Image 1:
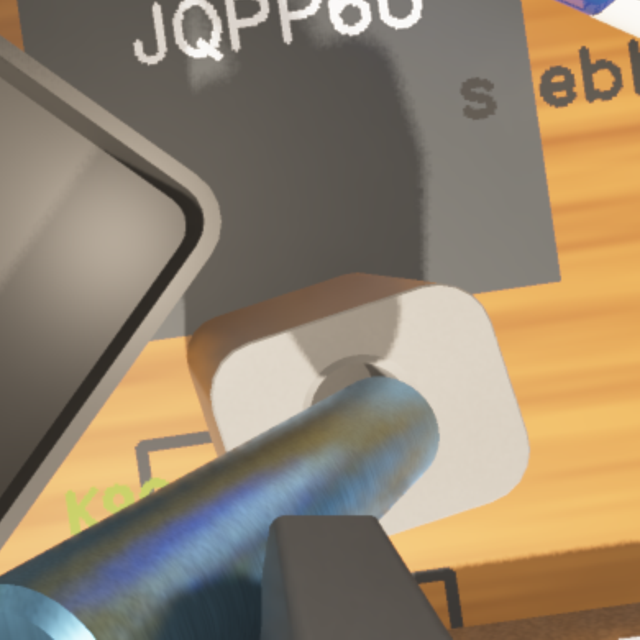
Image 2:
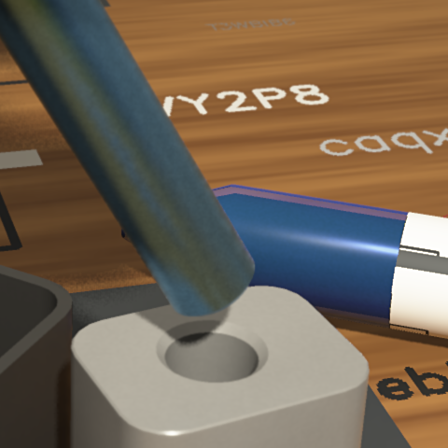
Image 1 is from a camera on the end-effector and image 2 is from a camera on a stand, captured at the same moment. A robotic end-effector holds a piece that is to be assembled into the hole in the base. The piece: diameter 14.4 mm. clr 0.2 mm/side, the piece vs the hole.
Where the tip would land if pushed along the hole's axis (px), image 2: [212, 349]
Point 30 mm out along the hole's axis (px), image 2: [222, 180]

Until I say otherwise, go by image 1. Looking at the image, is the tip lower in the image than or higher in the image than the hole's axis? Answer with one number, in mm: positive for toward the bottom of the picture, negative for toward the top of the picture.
-0.2

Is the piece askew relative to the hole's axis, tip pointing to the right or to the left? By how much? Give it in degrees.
Right, 29°

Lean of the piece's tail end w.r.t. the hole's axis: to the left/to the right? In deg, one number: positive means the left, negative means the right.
+29
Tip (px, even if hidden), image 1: [385, 429]
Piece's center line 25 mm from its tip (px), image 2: [140, 166]
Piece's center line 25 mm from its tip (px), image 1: [327, 473]
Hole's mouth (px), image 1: [363, 416]

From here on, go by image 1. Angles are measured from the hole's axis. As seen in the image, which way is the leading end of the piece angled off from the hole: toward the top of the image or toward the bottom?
top

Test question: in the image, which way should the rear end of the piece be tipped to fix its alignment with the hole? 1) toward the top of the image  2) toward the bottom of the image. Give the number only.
1
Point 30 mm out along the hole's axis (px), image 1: [429, 462]
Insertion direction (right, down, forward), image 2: [-0.04, 0.88, 0.48]
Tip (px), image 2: [215, 288]
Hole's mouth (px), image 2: [212, 350]
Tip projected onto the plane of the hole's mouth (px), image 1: [363, 414]
